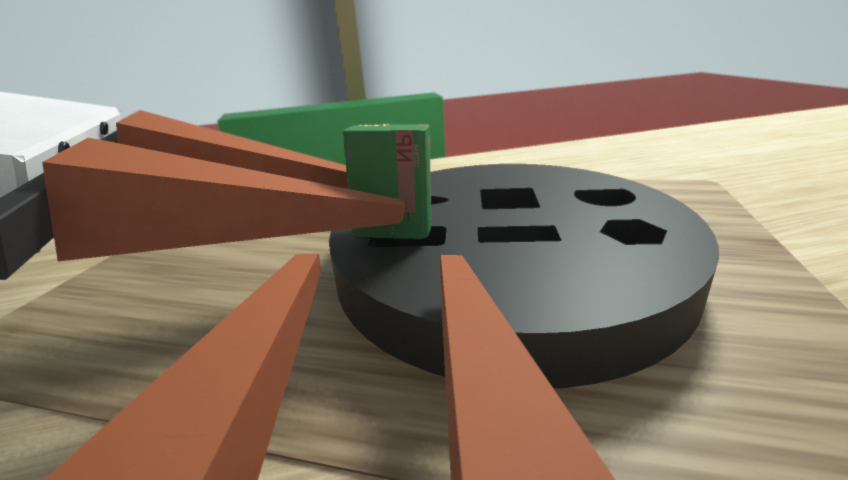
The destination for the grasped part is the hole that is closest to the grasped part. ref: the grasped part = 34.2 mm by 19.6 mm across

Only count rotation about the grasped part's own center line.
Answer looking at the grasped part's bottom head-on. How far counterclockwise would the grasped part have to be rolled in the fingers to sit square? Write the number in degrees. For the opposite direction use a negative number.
-23.3

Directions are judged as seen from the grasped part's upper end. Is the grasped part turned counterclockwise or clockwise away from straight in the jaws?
clockwise

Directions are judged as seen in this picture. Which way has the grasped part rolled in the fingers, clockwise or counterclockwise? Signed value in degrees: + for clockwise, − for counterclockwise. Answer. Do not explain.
23.3
